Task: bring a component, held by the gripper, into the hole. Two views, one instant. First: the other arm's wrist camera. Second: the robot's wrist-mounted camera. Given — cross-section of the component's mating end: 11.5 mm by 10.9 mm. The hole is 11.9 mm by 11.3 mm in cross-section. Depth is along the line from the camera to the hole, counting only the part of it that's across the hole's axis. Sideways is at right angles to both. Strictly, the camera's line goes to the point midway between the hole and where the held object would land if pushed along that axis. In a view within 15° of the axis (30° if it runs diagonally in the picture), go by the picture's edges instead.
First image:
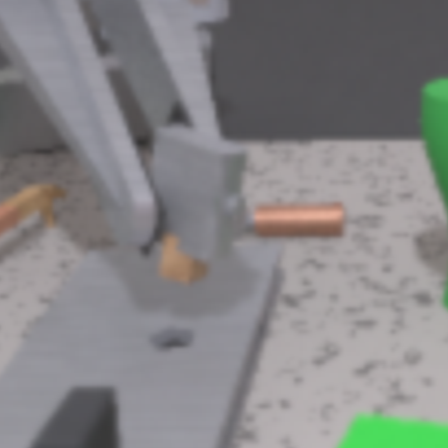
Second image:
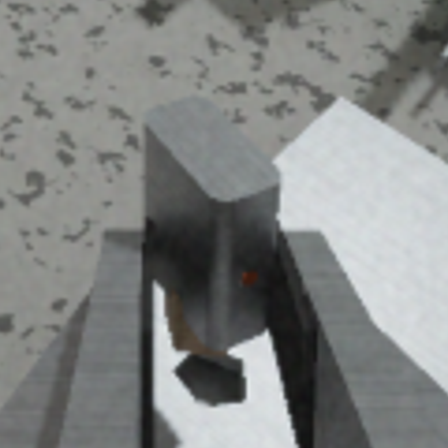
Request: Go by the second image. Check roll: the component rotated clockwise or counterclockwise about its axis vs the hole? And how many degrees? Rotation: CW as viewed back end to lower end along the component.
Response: clockwise, 26°
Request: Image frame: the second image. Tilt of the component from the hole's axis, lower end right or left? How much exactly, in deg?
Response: right, 14°
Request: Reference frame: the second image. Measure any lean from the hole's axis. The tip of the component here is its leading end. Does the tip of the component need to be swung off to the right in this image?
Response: No.
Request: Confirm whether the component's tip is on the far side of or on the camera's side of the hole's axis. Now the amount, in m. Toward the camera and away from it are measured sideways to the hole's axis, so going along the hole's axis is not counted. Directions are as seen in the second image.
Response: camera's side, 0.0041 m
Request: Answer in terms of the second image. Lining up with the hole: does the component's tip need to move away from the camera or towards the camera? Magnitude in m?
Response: away, 0.0041 m
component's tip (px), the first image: (181, 273)
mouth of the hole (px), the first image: (172, 338)
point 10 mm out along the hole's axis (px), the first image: (167, 298)
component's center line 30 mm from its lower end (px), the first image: (200, 148)
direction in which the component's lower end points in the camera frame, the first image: [-0.17, 0.83, 0.53]
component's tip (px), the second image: (203, 329)
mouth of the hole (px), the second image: (212, 376)
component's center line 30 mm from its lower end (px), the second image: (209, 159)
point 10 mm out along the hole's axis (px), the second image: (230, 337)
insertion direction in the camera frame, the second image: [-0.22, 0.69, 0.69]
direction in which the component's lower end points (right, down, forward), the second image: [0.00, 0.78, 0.63]
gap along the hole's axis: 0.0140 m
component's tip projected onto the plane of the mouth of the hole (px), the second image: (180, 385)
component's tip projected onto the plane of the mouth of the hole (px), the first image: (187, 329)
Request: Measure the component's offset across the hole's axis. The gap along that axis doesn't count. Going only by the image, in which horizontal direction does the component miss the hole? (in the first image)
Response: Rightward
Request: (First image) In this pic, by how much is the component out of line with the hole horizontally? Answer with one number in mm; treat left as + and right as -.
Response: -3.8 mm
